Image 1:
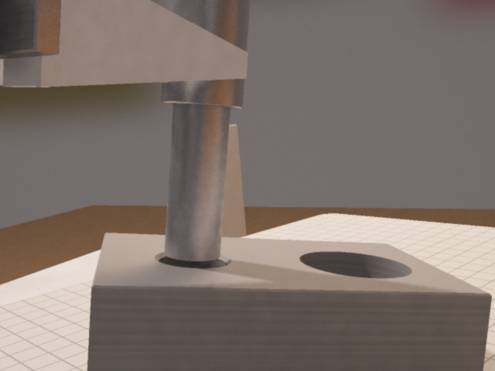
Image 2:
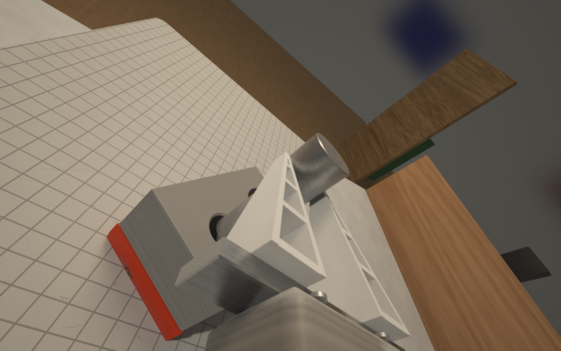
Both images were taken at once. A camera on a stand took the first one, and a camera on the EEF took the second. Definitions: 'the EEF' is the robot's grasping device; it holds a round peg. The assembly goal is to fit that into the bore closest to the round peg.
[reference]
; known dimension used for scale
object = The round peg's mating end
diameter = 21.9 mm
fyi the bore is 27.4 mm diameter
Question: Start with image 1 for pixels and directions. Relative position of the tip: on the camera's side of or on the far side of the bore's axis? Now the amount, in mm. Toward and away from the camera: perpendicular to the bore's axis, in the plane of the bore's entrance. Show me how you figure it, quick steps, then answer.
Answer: Image 1: tip at (191, 259), bore at (193, 258)
Image 2: tip at (226, 232), bore at (225, 229)
Let g be the gap along the axis, d the offset away from image 1's camera, and s the offset to the right in image 1
s ≈ -0.5 mm
In image 1 it looks -0.3 mm out along the axis: 0.97 g + 0.23 d = -0.3
In image 2 it looks 2.2 mm across the axis (down is positive): -0.98 d + 0.18 s = 2.2
Solving: g = 0.2 mm, d = -2.3 mm
So: camera's side, 2.3 mm
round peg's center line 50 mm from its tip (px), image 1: (200, 132)
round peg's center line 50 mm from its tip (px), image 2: (272, 198)
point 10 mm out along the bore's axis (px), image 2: (233, 223)
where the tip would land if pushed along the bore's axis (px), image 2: (226, 232)
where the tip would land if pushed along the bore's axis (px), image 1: (191, 260)
